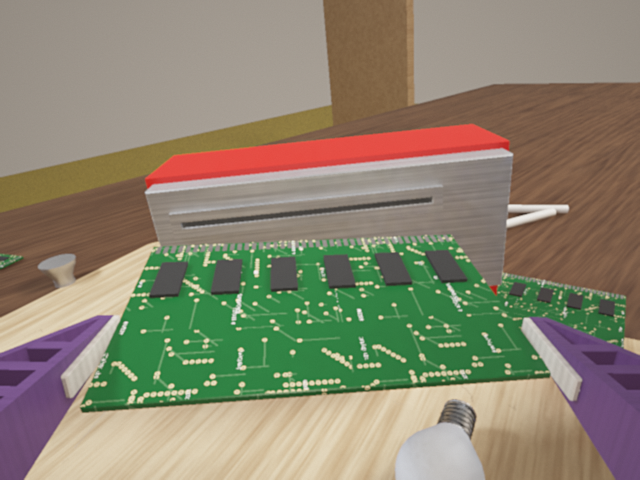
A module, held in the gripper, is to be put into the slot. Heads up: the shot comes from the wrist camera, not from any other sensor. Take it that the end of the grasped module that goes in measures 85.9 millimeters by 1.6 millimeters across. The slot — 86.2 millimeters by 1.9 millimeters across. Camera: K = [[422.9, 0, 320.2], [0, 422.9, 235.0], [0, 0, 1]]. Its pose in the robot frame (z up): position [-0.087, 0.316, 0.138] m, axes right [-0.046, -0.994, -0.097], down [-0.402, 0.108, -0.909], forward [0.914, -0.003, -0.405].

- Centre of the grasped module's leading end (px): x=307, y=242
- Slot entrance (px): x=306, y=212
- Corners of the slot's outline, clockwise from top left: x=186, y=222, x=427, y=197, x=427, y=203, x=187, y=227
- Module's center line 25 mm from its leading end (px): x=314, y=296
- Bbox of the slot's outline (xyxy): [186, 197, 427, 227]
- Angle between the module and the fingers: 11°
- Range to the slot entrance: 14.5 cm
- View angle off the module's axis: 31°
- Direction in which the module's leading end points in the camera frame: [-0.10, -0.50, 0.86]
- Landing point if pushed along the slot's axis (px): x=306, y=212
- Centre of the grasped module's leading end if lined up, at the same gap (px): x=307, y=242
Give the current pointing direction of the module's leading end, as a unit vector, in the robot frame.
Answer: [0.99, 0.04, 0.11]
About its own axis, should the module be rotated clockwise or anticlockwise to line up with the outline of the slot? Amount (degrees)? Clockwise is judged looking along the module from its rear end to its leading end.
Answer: Anticlockwise, 6°
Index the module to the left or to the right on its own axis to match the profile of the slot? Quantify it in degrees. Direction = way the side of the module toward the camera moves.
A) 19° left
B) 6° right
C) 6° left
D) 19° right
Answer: C
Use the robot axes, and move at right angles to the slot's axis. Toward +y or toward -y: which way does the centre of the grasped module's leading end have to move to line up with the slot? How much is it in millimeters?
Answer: 0 mm
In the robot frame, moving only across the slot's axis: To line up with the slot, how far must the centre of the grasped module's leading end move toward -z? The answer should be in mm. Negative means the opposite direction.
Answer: 0
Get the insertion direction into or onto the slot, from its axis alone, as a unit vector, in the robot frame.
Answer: [1.00, -0.01, 0.00]
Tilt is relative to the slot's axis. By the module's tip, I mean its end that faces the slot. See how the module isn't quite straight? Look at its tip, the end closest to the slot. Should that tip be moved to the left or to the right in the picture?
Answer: Right
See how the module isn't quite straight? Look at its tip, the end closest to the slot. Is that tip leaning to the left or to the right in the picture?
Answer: Left
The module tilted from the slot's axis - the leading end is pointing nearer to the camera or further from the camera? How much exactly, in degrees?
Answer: Nearer, 6°
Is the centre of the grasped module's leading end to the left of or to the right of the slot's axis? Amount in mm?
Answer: 0 mm
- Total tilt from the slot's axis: 7°
